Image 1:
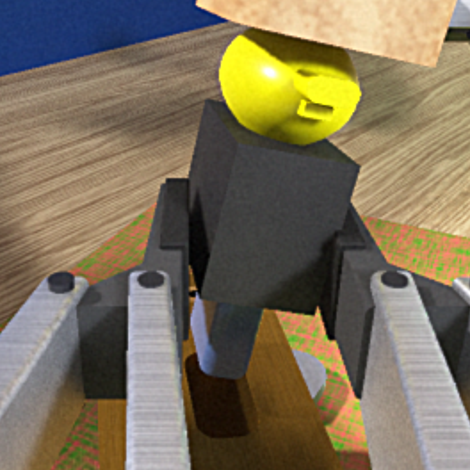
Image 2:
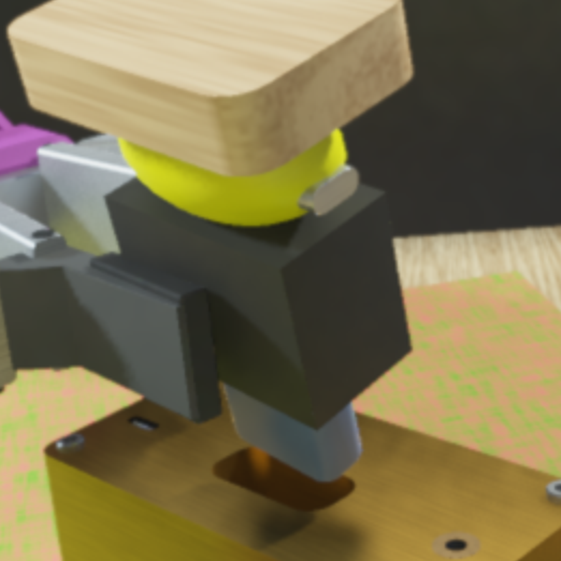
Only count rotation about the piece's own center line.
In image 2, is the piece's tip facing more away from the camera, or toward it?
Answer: away

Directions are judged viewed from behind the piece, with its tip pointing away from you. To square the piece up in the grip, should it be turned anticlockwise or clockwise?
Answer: clockwise

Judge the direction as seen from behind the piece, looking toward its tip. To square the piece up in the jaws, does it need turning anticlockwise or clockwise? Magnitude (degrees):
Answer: clockwise, 7 degrees

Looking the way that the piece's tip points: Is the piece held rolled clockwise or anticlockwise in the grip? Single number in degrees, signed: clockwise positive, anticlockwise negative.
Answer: -7

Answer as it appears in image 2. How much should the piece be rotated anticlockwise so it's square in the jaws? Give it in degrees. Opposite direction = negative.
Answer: -7
